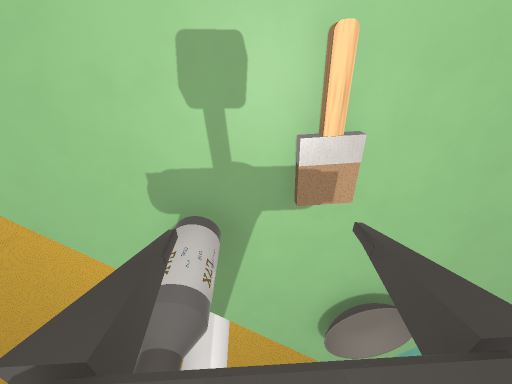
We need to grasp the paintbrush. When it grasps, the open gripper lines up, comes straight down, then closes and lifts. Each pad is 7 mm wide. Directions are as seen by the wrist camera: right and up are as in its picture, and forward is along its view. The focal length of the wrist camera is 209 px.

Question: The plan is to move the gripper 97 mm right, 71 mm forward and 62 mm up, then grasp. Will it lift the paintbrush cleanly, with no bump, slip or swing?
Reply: No

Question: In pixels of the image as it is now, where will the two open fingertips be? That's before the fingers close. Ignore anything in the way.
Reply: (312, 150) and (421, 148)

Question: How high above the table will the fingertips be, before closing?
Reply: 8 mm

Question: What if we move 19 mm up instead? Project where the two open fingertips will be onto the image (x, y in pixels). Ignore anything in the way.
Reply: (177, 199) and (353, 193)

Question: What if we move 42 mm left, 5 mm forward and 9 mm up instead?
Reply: (109, 216) and (281, 210)

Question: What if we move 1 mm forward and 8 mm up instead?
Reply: (177, 219) and (352, 212)

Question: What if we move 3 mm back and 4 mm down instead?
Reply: (174, 240) and (355, 233)
